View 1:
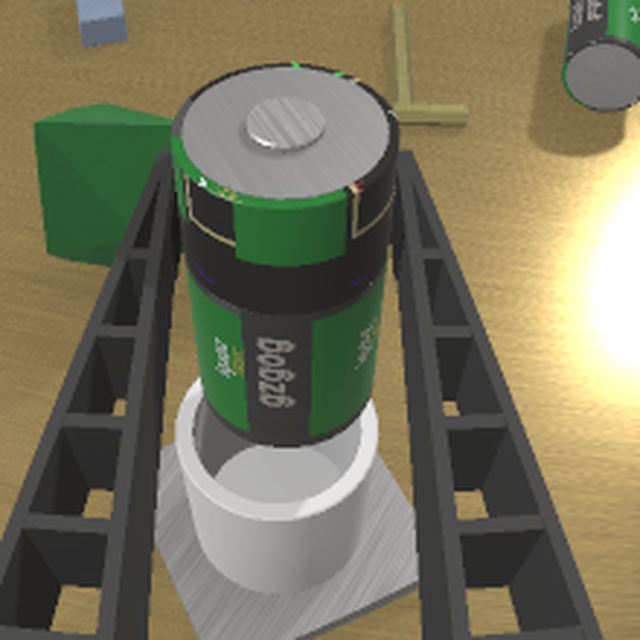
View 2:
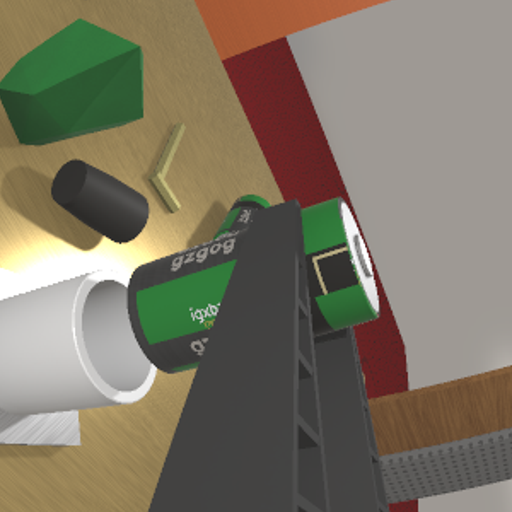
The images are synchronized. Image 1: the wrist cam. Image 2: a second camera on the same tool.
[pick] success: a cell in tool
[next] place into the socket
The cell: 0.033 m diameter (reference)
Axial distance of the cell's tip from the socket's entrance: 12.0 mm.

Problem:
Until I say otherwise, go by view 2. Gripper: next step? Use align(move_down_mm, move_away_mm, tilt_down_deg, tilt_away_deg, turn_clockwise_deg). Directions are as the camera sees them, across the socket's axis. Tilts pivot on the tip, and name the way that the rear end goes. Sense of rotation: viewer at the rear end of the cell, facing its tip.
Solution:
align(2.2, -4.9, 3, -2, 0)
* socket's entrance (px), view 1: [276, 427]
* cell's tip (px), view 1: [287, 375]
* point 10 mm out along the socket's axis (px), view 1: [276, 403]
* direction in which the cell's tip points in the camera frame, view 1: [0.00, 0.78, 0.62]
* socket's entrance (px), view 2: [119, 335]
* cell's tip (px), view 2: [159, 318]
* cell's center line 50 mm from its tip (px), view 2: [321, 269]
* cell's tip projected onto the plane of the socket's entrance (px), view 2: [127, 326]
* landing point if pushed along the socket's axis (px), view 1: [287, 406]
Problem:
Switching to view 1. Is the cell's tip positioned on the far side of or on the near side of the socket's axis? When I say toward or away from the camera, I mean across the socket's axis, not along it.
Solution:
far side
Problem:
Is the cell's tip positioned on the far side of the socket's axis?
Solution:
yes
